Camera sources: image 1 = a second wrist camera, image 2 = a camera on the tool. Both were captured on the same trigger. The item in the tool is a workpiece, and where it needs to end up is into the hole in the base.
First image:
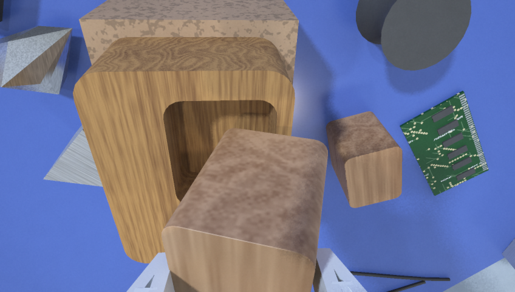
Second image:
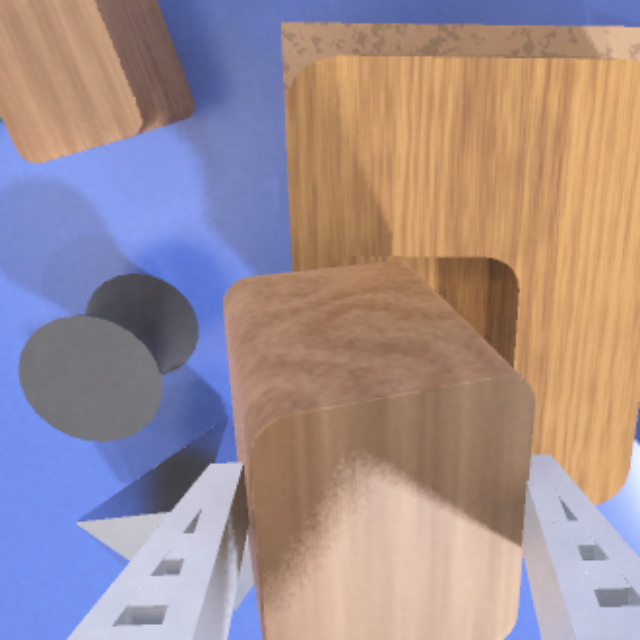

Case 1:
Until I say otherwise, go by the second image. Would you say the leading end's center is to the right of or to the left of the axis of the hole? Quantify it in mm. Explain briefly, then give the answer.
Leading end at (328, 379), hole at (418, 368)
Gap along the axis ≈ 11.9 mm
Pushed straight in, it lands at (334, 350)
Its miss has a component of 85.3 px left
Scale that way ≈ 4.95 px/mm
Offset = 85.3 / 4.95 = 17.2 mm
So: Left, 17.2 mm
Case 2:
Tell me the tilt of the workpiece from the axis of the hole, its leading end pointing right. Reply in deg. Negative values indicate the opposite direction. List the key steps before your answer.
Leading end at (328, 379)
30 mm back along its center line: (373, 483)
If it were straight, that would be at (302, 488)
The difference has a component of 69.9 px right
At about 7.18 px/mm, that's 69.9 / 7.18 = 9.7 mm
Its tail end leans asin(9.7 / 30) = 19° that way, so its leading end points left
So: -19
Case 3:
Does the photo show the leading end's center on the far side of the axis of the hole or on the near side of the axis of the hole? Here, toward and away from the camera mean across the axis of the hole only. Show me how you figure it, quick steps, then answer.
The second image: leading end at (328, 379), hole at (418, 368)
The first image: leading end at (271, 186), hole at (223, 158)
Let g be the gap along the axis, d the offset away from the second image's camera, and s the offset to the right in the second image
s ≈ -17.2 mm
In the second image it looks 1.4 mm out along the axis: 0.48 g + 0.87 d + 0.12 s = 1.4
In the first image it looks 9.7 mm out along the axis: 0.6 g - 0.8 d - 0.04 s = 9.7
Solving: g = 11.7 mm, d = -2.5 mm
So: Near side
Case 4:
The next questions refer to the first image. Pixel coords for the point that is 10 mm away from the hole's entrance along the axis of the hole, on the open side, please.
(222, 176)
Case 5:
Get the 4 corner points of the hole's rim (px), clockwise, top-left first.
(160, 101), (278, 99), (271, 202), (177, 206)
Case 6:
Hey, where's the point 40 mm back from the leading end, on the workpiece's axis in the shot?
(239, 288)
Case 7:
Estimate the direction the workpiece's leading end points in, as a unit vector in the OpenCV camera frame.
[0.24, -0.54, 0.81]
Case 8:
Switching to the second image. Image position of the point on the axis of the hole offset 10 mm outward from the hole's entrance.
(420, 393)
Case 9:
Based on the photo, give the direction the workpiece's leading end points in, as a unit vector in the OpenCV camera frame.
[-0.33, -0.31, 0.89]
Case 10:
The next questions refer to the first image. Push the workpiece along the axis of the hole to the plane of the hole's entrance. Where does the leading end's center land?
(267, 165)
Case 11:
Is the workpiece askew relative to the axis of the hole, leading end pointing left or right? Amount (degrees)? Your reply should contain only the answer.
Right, 19 degrees
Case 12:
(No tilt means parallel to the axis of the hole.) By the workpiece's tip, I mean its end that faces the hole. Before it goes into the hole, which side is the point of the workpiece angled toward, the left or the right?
It's angled toward the right.
